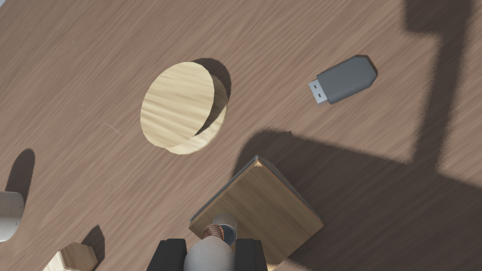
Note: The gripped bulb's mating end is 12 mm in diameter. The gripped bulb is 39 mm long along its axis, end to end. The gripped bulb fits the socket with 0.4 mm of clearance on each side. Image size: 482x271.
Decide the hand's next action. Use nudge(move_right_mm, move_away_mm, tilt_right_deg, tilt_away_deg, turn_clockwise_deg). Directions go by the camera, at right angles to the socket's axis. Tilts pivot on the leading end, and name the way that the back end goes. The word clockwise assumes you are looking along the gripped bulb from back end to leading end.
nudge(5.8, 2.6, -2, -1, 0)

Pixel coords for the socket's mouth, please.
(223, 236)

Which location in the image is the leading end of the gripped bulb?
(214, 232)

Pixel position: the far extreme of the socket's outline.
(222, 246)

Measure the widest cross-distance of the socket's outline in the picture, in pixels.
22 px

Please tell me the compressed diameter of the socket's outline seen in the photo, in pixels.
20 px

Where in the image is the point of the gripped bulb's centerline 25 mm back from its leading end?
(210, 263)

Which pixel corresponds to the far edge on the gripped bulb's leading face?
(212, 241)

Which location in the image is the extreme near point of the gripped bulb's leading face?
(215, 223)

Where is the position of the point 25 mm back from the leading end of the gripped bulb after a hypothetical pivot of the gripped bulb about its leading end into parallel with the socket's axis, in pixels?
(208, 262)

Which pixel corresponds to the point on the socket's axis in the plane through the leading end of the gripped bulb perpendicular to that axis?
(223, 237)

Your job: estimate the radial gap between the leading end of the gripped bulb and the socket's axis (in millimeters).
6.3 mm
